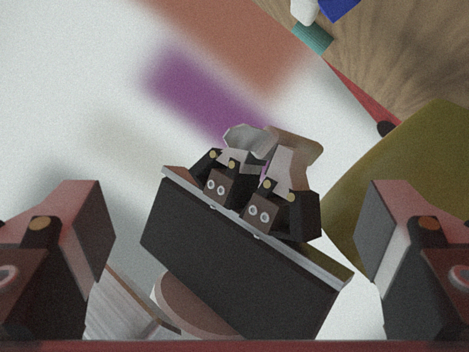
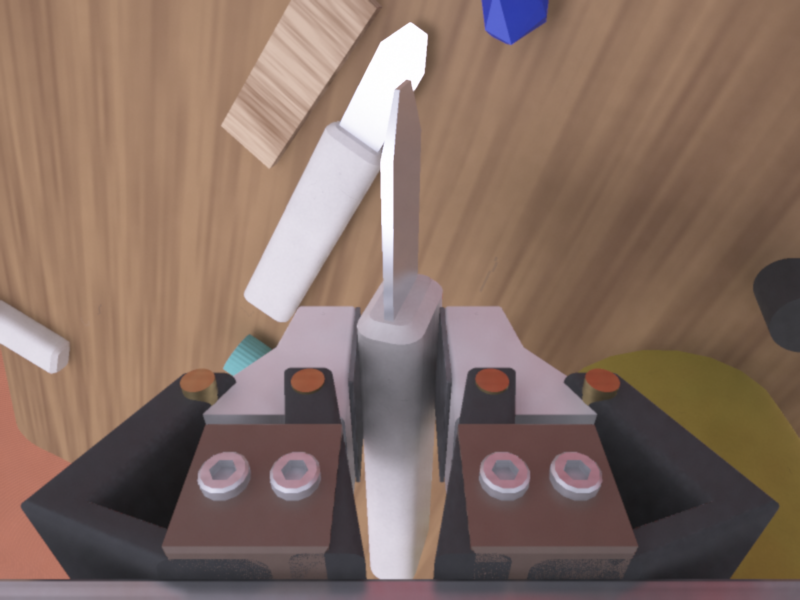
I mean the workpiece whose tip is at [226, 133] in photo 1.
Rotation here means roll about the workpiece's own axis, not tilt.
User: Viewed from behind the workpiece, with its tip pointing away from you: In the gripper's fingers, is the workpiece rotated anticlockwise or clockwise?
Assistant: anticlockwise
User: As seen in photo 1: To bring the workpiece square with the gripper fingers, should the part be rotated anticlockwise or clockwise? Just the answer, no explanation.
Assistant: anticlockwise
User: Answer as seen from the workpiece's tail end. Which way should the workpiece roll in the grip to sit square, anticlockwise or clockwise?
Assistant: clockwise
